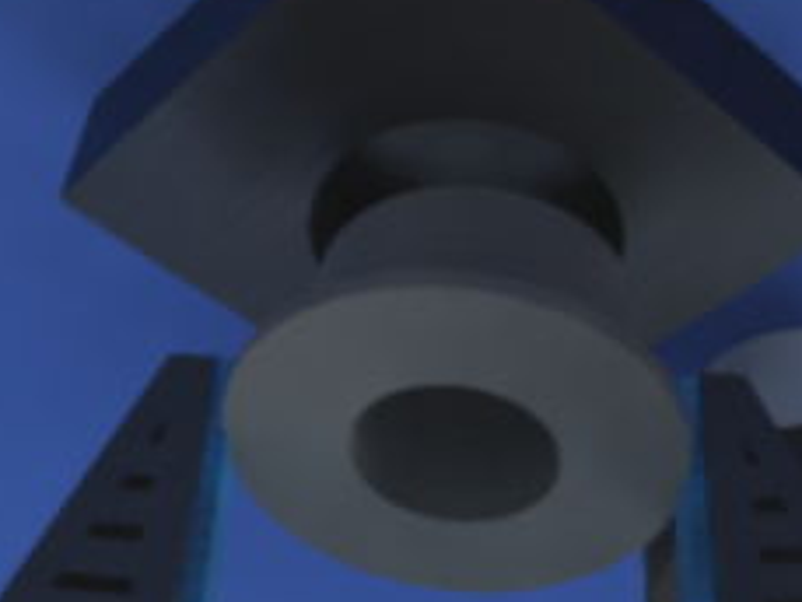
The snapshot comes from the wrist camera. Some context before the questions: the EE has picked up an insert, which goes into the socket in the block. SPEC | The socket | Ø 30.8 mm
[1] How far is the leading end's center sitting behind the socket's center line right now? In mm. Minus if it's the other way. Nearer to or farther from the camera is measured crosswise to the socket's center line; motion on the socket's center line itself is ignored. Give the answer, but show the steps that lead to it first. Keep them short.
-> Leading end at [475, 307], socket at [466, 239]
Gap along the axis ≈ 8.4 mm
Pushed straight in, it lands at [480, 243]
Its miss has a component of 2.5 px away from the viewer
Scale that way ≈ 7.24 px/mm
Offset = 2.5 / 7.24 = 0.3 mm
Answer: 0.3
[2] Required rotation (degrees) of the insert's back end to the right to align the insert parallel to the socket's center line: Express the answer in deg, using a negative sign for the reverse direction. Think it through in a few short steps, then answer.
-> Leading end at [475, 307]
10 mm back along its center line: [464, 386]
If it were straight, that would be at [469, 390]
The difference has a component of 5.6 px to the left
At about 11.29 px/mm, that's 5.6 / 11.29 = 0.5 mm
Its back end leans asin(0.5 / 10) = 3° that way, so its leading end points to the right
Answer: 3
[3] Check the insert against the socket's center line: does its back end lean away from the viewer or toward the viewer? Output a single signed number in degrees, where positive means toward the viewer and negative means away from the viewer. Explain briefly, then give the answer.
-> If it were straight, the insert would be seen about 48° from end-on
It's seen about 45° from end-on
Its back end leans 48 - 45 = 3° toward the viewer, so its leading end points away from the viewer
Answer: 3
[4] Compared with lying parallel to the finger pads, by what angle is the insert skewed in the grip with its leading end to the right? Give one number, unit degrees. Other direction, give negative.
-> 5
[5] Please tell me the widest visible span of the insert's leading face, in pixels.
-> 318 px
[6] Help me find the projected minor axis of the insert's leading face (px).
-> 225 px
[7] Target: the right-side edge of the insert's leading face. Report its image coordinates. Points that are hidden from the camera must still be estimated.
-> [634, 324]
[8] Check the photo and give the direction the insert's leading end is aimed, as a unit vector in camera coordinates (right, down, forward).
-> [0.10, -0.61, 0.79]
